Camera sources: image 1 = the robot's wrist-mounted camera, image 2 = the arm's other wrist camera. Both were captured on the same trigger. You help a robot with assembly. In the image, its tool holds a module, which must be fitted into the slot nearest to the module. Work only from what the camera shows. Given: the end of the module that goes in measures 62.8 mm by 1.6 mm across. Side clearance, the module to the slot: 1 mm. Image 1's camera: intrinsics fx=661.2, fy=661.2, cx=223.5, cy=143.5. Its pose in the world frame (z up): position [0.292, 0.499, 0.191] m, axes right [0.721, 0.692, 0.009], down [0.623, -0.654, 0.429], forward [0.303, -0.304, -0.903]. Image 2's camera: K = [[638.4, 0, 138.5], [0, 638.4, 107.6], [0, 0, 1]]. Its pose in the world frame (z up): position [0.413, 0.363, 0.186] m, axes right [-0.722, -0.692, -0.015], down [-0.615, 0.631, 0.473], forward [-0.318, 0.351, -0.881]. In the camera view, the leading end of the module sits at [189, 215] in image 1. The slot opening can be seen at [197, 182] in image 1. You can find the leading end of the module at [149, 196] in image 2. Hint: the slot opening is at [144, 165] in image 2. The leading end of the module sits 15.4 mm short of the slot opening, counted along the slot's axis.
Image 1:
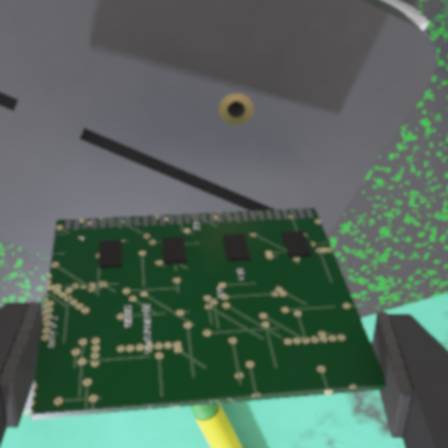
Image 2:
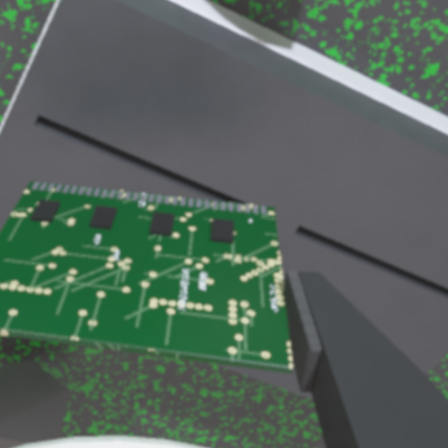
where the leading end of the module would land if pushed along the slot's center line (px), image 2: [149, 163]
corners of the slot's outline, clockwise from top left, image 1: [84, 127], [307, 222], [301, 232], [79, 139]
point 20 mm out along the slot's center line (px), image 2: [143, 209]
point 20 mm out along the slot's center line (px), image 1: [194, 223]
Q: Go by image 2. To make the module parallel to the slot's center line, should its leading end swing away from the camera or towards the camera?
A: towards
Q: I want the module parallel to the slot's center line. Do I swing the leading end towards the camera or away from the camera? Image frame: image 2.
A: towards
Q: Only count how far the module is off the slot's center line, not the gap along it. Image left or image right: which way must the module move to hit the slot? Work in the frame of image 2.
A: Image left
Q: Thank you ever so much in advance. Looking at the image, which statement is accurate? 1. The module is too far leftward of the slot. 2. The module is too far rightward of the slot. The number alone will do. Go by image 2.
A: 2
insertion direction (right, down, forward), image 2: [0.01, -0.47, 0.88]
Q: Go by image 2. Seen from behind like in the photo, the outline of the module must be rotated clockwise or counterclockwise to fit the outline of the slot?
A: clockwise
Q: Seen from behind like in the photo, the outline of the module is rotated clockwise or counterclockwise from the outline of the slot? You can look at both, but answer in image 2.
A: counterclockwise
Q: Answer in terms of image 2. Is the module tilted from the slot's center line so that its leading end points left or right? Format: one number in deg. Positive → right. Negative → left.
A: +7
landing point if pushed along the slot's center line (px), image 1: [191, 185]
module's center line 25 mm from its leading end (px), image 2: [136, 253]
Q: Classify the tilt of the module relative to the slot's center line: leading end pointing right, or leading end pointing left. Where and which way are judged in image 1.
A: left
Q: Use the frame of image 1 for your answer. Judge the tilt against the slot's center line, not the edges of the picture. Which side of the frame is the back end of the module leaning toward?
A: Right
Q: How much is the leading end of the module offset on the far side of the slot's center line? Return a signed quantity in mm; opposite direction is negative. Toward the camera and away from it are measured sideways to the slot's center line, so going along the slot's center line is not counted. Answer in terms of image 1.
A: +1
